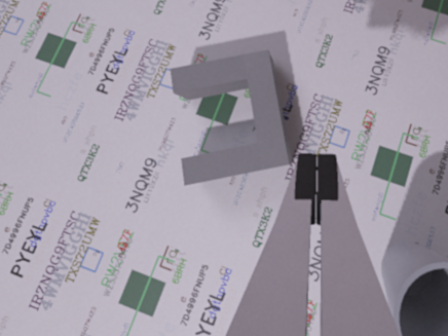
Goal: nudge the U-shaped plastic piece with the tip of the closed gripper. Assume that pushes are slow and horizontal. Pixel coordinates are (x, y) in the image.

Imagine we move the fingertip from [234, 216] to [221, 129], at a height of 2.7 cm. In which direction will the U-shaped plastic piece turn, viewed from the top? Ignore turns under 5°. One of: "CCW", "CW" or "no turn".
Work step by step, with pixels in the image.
In the image, it goes mostly up.
The center of mass is at [241, 115].
The push's line passes left of the center of mass.
Pushing up, left of the center of mass, turns it clockwise.
Answer: CW
